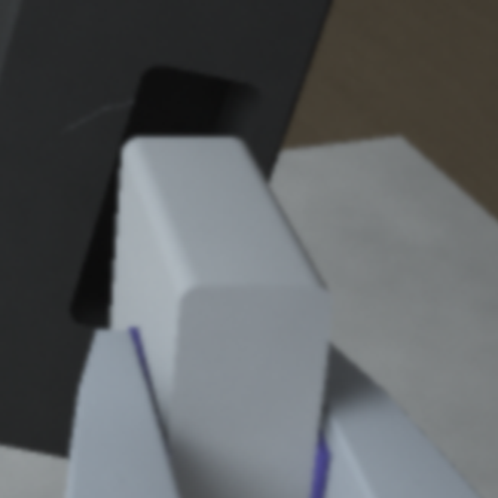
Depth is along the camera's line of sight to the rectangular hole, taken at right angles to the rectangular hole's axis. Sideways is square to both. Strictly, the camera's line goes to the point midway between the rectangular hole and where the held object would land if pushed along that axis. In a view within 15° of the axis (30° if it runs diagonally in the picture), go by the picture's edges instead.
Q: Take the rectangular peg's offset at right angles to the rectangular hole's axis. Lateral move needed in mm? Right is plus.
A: 1.6 mm

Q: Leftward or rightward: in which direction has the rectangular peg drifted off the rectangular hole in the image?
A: Leftward

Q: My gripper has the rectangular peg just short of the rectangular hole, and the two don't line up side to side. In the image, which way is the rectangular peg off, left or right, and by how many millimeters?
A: Left, 1.6 mm

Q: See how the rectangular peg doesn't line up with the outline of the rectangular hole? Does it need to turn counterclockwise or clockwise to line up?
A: clockwise

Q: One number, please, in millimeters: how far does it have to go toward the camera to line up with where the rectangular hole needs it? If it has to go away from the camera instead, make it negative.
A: +2.4 mm

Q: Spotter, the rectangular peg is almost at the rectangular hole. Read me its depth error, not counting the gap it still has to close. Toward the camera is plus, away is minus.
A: -2.4 mm

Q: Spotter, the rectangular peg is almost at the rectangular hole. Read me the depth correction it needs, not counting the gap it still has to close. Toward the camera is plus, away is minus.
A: +2.4 mm
